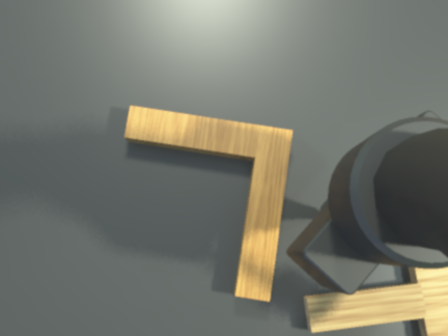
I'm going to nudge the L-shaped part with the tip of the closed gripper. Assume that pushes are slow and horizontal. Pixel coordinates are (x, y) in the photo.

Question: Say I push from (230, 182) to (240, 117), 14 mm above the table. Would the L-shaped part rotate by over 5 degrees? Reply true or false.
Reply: false

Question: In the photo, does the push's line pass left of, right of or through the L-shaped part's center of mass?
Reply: Through it

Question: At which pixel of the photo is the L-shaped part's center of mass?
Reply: (231, 177)

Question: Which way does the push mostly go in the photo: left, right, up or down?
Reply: up
